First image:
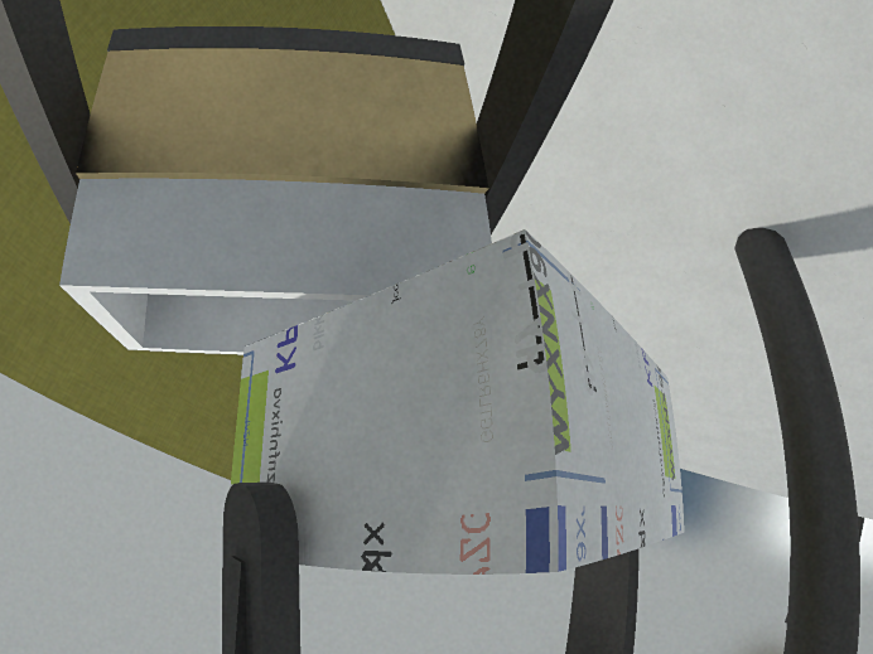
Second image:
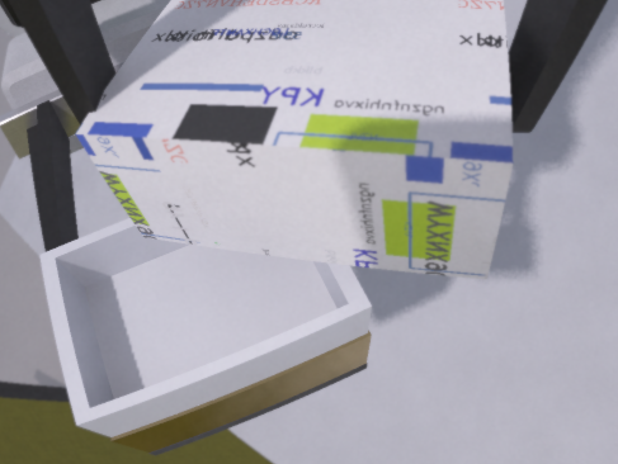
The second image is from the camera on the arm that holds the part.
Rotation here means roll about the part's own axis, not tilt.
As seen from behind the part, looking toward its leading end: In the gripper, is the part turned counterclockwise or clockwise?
Clockwise
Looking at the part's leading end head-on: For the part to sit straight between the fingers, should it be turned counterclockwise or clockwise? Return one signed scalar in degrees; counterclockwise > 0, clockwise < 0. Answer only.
-13.8
